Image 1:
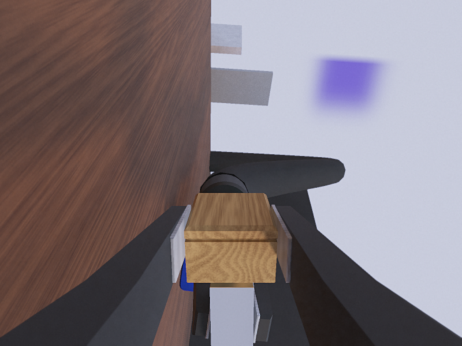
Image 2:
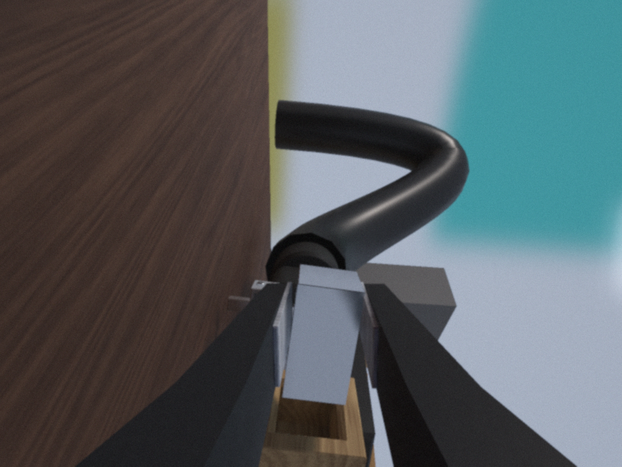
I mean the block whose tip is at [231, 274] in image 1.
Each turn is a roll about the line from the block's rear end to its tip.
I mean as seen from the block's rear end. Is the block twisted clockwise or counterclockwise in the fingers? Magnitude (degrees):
counterclockwise, 2.3°

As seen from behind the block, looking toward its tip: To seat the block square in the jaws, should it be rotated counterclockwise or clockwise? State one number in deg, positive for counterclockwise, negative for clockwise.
-2.3

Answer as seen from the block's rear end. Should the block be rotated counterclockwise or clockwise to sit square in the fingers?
clockwise
